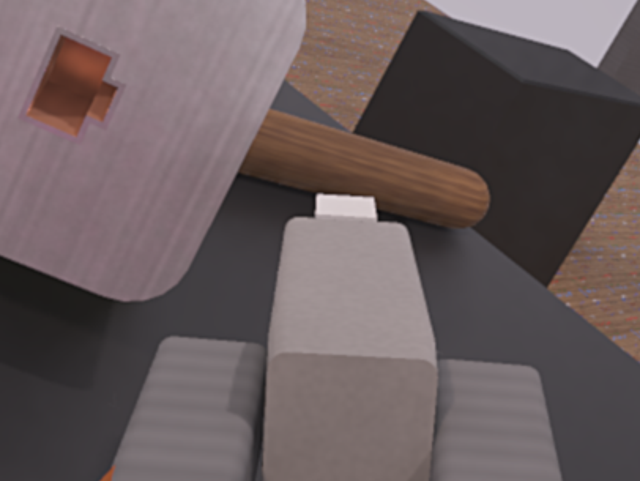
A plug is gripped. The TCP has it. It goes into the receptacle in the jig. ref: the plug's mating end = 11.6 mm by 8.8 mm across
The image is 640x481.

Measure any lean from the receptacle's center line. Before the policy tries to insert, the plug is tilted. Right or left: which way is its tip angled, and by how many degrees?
Right, 5 degrees

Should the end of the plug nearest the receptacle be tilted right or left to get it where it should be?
left

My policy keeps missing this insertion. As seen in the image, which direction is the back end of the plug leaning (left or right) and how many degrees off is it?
Left, 5 degrees

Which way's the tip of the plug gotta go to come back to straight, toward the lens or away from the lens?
Toward

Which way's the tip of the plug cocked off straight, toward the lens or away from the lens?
Away

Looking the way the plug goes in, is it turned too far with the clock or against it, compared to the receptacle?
Against it

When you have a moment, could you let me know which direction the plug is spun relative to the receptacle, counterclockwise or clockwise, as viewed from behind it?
Counterclockwise

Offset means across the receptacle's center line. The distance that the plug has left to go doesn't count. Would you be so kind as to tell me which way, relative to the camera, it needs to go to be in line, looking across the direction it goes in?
Toward the camera

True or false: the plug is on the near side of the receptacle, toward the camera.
False

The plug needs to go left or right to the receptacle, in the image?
Left

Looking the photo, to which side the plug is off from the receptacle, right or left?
Right

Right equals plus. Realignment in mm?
-35.7 mm
